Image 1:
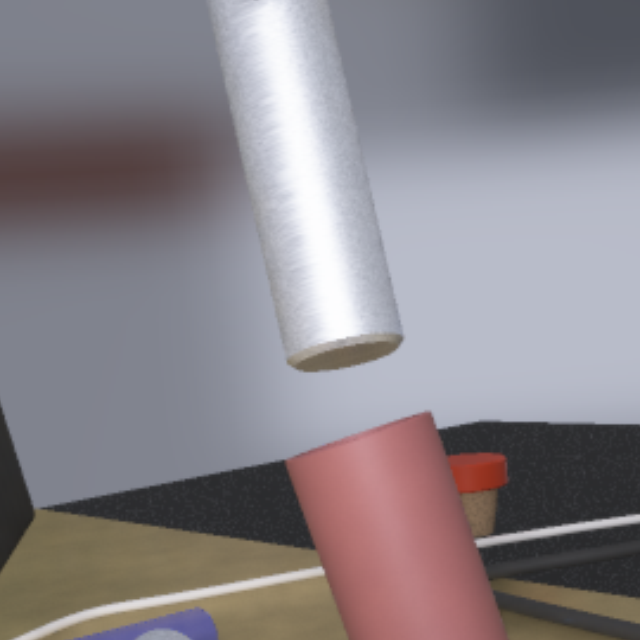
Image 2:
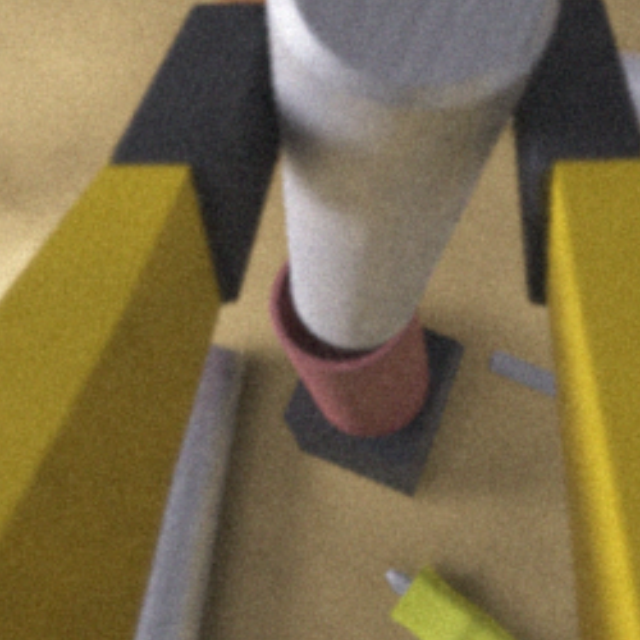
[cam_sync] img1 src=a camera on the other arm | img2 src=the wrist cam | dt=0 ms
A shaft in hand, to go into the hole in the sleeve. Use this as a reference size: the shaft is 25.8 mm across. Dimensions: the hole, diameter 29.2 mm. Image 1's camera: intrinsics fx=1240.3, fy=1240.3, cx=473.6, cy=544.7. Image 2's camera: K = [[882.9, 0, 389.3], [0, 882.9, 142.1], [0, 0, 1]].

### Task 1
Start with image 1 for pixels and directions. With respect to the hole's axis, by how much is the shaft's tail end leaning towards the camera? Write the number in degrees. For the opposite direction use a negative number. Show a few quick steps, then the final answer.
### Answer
If it were straight, the shaft would be seen about 92° from end-on
It's seen about 101° from end-on
Its tail end leans 101 - 92 = 9° farther from the camera, so its tip points closer to the camera
Final answer: -9

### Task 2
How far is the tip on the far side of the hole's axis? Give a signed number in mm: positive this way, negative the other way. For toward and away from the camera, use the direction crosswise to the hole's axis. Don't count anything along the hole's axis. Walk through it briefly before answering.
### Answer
Image 1: tip at (347, 357), hole at (357, 435)
Image 2: tip at (356, 286), hole at (341, 298)
Let g be the gap along the axis, d the offset away from image 1's camera, and s the offset to the right in image 1
s ≈ 3.4 mm
In image 1 it looks 16.6 mm out along the axis: 1.0 g + 0.03 d = 16.6
In image 2 it looks 3.7 mm across the axis (right is positive): 0.92 d - 0.39 s = 3.7
Solving: g = 16.4 mm, d = 5.5 mm
Final answer: 5.5

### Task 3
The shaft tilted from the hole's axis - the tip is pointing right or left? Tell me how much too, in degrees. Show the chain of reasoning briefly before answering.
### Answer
Tip at (347, 357)
50 mm back along its center line: (297, 133)
If it were straight, that would be at (267, 128)
The difference has a component of 26.9 px right
At about 4.69 px/mm, that's 26.9 / 4.69 = 5.7 mm
Its tail end leans asin(5.7 / 50) = 7° that way, so its tip points left
Final answer: left, 7°

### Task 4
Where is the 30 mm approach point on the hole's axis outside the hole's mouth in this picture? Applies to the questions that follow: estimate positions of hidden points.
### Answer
(310, 299)

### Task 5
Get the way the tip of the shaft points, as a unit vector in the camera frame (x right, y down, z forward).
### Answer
[0.22, 0.97, -0.03]

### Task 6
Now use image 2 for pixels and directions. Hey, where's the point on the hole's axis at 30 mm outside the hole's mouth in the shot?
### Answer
(321, 244)

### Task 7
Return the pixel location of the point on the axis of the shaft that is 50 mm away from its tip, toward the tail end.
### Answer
(371, 206)

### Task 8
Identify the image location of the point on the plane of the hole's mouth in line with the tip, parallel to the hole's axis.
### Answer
(365, 312)

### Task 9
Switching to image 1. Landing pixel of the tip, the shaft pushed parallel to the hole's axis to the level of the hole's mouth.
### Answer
(372, 429)

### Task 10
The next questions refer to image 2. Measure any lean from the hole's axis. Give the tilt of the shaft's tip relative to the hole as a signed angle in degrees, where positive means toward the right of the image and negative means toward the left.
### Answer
-6°

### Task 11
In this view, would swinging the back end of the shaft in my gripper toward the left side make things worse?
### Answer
No
